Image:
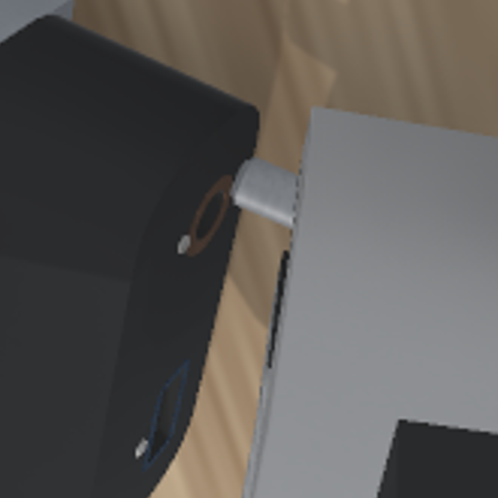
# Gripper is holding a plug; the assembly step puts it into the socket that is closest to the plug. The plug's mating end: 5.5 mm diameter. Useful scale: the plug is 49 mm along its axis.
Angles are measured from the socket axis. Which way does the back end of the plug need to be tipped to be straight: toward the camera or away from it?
The back end needs to be tipped toward the camera.

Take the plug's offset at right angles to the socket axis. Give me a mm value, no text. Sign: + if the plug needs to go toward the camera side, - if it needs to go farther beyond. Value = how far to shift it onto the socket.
-2.7

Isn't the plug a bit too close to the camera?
Yes

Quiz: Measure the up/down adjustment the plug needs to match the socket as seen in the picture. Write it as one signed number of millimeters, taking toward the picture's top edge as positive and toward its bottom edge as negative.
-5.0 mm

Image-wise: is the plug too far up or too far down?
Too far up
